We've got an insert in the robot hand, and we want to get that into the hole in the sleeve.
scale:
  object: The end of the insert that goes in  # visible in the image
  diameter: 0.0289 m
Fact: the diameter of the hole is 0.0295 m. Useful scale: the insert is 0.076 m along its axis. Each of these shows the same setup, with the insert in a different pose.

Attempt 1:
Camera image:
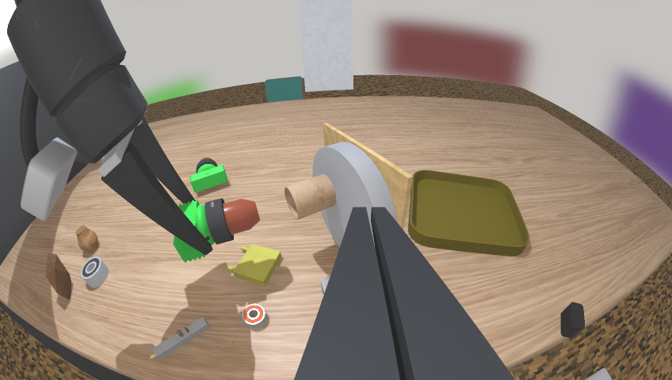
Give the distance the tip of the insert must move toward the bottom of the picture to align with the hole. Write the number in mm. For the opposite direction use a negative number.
3.9
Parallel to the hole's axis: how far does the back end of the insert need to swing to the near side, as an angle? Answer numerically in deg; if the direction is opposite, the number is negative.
5
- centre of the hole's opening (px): (291, 203)
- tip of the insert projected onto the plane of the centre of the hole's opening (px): (288, 199)

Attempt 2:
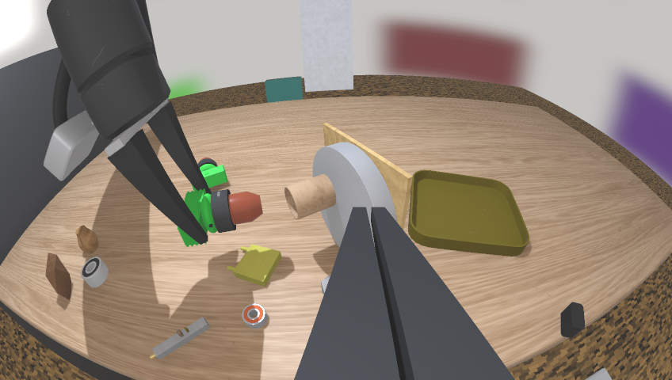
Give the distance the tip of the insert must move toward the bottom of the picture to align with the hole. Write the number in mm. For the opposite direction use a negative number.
8.4
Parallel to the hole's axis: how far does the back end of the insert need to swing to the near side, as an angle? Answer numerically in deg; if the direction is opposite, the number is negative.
7
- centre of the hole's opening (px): (291, 203)
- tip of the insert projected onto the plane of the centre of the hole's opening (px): (285, 195)

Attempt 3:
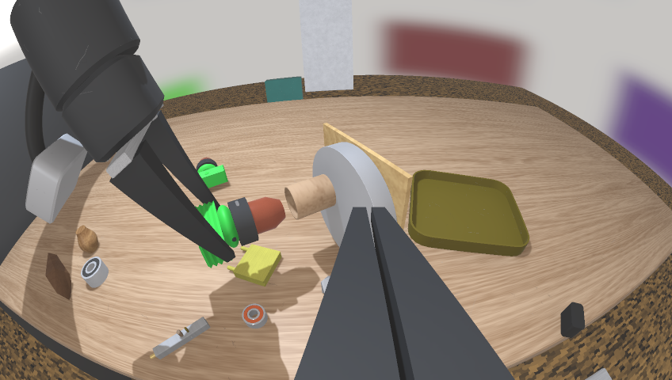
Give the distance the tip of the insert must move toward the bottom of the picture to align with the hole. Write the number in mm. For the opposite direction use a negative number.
-1.7
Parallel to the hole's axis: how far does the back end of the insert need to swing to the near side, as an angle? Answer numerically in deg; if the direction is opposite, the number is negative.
-2
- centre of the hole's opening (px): (291, 203)
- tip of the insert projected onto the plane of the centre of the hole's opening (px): (292, 204)

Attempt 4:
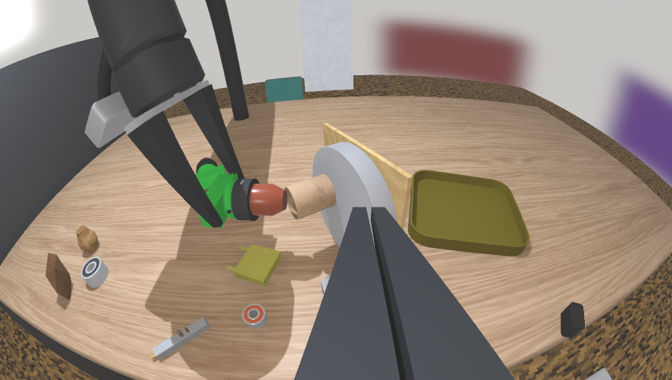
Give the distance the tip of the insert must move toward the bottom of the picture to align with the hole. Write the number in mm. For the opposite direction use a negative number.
4.7
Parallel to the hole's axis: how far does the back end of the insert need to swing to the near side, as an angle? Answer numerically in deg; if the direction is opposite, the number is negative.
26
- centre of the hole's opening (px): (291, 203)
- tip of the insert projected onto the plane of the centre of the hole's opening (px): (290, 198)
